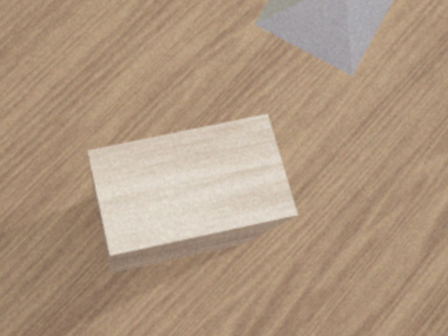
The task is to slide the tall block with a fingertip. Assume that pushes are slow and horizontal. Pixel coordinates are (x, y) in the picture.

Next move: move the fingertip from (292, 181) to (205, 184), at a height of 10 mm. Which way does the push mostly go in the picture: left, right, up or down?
left

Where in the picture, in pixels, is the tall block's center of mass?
(178, 204)

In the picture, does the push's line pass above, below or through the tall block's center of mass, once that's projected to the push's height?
Above it

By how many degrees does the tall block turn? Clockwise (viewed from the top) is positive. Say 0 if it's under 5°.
-29
